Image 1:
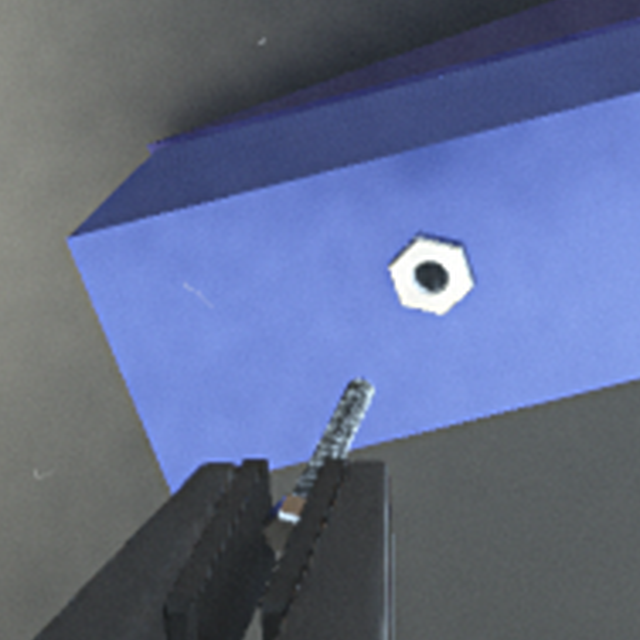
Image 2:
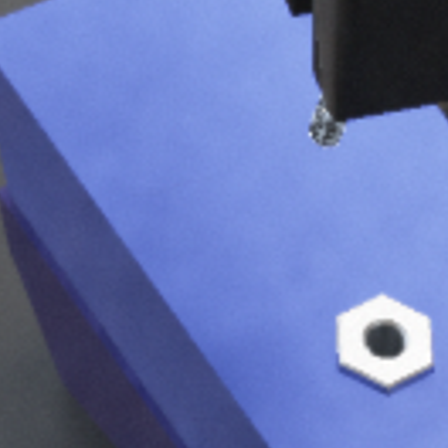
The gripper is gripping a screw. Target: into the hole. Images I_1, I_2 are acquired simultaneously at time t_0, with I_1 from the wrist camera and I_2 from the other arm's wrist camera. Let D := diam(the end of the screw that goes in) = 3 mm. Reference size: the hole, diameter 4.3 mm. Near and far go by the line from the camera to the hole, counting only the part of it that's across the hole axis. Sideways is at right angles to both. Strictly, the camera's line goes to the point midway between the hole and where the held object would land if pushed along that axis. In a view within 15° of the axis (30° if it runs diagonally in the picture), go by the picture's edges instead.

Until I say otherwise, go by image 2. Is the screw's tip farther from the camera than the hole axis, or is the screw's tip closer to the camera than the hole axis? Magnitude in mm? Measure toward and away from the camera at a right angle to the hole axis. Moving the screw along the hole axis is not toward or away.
2.9 mm closer
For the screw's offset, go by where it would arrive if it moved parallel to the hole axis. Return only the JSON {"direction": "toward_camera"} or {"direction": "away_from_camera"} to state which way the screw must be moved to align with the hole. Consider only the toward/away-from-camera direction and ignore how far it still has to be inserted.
{"direction": "away_from_camera"}
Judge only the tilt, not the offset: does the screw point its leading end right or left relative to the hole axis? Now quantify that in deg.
Can't tell exactly from this view: somewhere between 24° left and 11° right. I'd look again from closer, or from another side.
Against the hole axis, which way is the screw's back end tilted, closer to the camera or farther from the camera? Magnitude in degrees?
Can't tell exactly from this view: probably between 23° closer and 18° farther. A closer look or another angle would help.
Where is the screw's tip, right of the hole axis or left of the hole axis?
Left
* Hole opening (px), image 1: (430, 277)
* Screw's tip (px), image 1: (361, 388)
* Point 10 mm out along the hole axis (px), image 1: (416, 315)
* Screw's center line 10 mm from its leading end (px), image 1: (327, 458)
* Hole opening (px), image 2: (385, 339)
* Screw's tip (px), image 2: (324, 134)
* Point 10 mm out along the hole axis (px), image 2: (391, 291)
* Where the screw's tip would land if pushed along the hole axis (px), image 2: (314, 353)
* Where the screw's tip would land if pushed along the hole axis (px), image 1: (428, 222)
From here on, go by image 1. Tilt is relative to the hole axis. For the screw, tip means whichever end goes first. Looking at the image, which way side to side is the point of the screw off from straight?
Right
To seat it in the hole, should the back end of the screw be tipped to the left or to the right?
right
